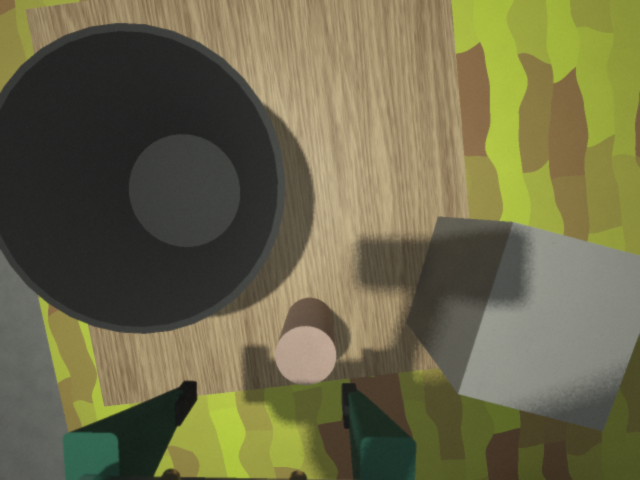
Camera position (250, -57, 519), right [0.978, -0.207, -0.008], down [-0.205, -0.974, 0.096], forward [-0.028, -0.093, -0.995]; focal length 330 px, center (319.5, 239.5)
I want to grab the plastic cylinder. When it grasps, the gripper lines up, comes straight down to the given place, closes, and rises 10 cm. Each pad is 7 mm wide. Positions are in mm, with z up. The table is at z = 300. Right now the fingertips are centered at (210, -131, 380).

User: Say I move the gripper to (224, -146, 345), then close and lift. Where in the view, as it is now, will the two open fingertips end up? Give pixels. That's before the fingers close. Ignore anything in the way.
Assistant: (252, 375) and (367, 377)

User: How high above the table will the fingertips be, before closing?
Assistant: 45 mm

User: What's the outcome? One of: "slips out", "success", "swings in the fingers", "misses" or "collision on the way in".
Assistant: slips out

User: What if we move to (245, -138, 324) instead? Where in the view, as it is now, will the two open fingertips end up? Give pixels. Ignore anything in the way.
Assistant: (289, 339) and (394, 341)

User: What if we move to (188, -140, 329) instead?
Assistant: (197, 364) and (303, 365)

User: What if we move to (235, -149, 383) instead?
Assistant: (259, 420) and (405, 422)

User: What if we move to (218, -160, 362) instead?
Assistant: (239, 420) and (365, 422)
